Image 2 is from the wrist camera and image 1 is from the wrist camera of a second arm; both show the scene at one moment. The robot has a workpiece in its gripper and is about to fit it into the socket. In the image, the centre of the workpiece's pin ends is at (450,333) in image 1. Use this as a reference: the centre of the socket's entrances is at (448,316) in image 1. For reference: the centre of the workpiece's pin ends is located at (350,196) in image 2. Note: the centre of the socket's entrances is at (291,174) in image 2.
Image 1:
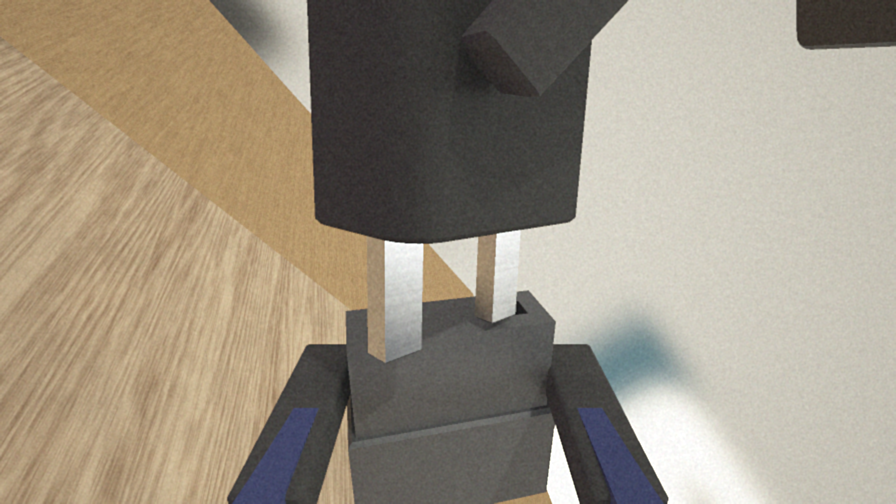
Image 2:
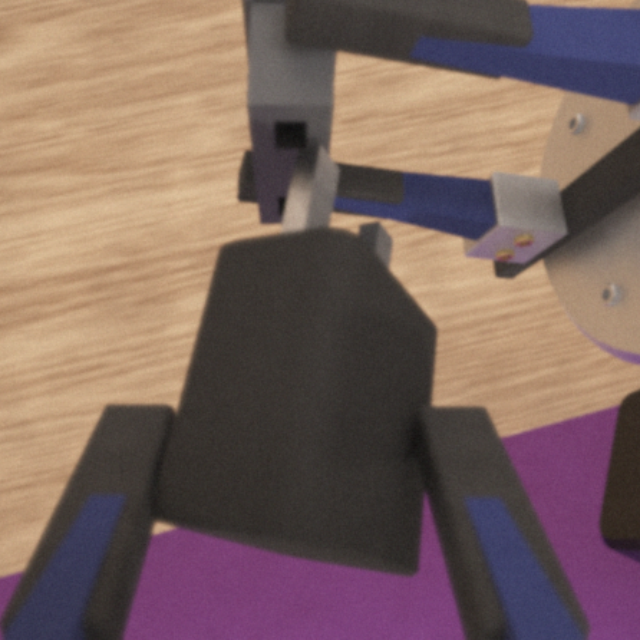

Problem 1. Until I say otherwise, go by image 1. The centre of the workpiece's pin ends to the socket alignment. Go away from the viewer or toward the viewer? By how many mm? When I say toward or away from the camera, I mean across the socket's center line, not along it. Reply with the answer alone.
10 mm away
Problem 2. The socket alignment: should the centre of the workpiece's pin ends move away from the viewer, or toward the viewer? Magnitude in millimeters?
10 mm away
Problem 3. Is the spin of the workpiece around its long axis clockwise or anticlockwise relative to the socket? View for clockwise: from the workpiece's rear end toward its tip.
Anticlockwise
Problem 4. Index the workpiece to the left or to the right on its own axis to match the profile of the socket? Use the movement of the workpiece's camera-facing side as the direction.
Left
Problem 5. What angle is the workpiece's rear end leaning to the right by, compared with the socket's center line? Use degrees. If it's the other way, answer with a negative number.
+2
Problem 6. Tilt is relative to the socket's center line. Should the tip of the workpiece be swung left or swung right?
It should be swung right.
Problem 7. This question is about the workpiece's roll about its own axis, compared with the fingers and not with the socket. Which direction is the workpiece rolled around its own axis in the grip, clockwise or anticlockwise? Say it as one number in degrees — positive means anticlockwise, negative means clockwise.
+31
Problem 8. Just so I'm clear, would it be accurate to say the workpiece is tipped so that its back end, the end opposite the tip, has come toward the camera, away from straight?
No
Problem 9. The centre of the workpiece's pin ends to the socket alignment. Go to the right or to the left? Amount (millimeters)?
0 mm
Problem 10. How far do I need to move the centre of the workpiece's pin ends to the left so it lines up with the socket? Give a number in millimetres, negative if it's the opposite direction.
0
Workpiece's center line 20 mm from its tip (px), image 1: (454,207)
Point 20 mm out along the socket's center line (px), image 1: (448,211)
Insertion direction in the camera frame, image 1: [0.00, 0.92, 0.39]
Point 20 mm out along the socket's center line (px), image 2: (290,284)
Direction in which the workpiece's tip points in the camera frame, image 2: [0.17, -0.88, 0.44]
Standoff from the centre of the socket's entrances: 3 mm
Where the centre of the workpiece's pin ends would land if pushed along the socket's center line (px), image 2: (350,181)
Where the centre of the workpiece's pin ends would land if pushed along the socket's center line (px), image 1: (450,349)
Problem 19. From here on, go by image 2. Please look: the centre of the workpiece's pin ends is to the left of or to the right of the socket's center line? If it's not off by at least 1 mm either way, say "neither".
Right
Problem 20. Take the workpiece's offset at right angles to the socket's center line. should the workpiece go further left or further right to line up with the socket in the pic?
further left
